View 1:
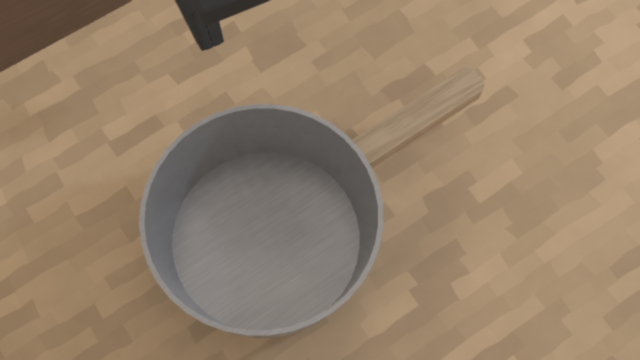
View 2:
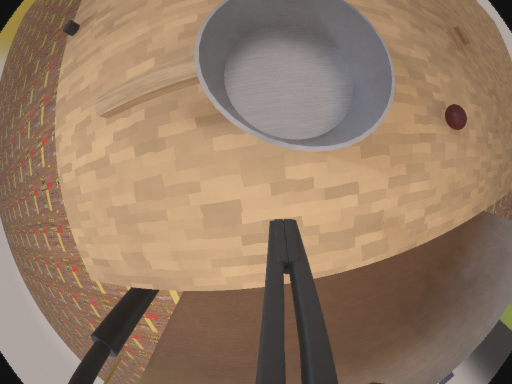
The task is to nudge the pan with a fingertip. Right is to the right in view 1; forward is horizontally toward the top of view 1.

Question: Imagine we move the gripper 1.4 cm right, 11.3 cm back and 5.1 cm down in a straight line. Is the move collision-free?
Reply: No
